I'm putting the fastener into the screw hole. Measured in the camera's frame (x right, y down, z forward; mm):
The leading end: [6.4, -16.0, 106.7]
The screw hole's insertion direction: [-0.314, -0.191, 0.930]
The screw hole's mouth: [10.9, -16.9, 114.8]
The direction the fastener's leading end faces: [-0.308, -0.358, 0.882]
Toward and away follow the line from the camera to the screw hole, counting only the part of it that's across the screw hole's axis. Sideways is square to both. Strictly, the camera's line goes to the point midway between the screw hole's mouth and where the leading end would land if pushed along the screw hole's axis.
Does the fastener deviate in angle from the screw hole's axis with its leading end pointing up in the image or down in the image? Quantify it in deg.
Up, 10°
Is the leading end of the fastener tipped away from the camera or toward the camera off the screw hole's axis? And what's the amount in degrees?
Toward, 1°
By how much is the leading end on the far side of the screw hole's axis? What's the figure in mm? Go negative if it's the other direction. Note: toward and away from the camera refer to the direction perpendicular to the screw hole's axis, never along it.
-7
